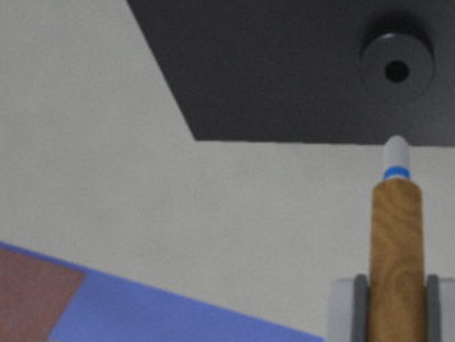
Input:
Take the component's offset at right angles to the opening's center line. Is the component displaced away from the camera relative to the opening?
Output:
Yes
